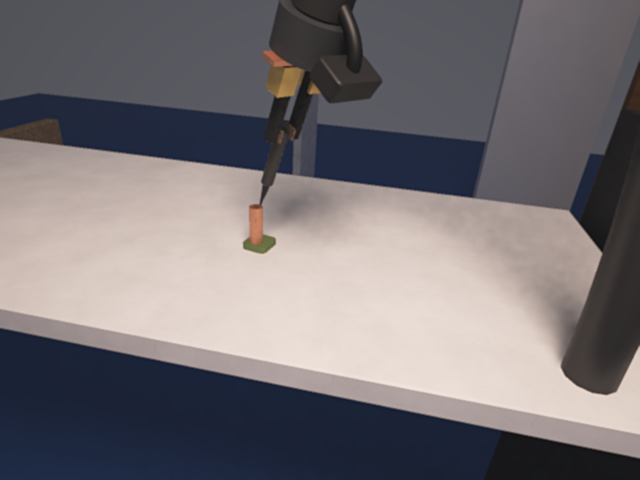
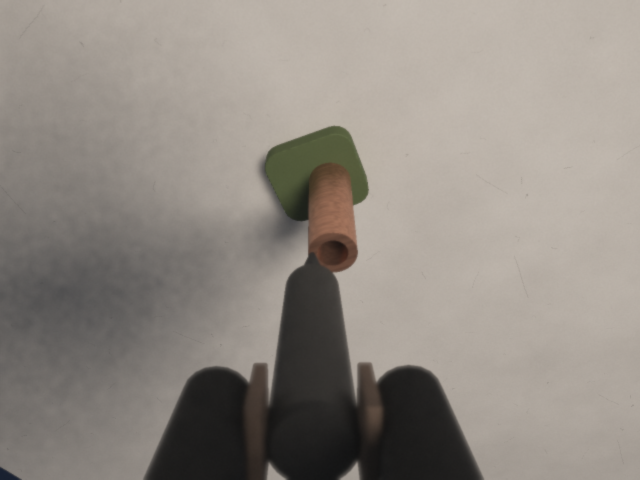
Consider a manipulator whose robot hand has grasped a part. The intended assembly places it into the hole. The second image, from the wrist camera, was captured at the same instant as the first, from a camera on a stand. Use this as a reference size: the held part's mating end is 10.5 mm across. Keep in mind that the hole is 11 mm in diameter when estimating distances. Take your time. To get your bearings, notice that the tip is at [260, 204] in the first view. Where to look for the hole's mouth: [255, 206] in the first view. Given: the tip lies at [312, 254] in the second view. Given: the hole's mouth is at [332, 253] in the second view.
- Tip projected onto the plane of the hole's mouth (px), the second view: [312, 253]
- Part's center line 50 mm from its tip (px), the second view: [312, 305]
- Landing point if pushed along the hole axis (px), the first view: [260, 205]
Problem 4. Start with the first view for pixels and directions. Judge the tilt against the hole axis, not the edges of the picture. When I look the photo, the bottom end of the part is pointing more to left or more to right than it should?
left
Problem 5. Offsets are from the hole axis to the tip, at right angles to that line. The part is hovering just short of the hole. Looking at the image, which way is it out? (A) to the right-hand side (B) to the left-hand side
A
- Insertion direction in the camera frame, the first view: [-0.06, 0.89, 0.46]
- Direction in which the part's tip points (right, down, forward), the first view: [-0.32, 0.69, 0.65]
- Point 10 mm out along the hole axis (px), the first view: [255, 199]
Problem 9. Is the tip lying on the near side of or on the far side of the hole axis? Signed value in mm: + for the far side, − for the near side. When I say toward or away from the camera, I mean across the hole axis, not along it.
5
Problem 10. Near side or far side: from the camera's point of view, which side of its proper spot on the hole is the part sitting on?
Far side
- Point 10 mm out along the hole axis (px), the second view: [333, 271]
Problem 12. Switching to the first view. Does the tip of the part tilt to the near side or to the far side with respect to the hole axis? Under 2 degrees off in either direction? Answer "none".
Far side
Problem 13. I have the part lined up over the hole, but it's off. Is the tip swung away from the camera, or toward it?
Away from the camera.
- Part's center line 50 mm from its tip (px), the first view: [269, 174]
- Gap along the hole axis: 1 mm
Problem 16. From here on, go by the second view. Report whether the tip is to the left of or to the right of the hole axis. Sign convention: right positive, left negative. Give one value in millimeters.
-7
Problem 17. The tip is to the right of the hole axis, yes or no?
No
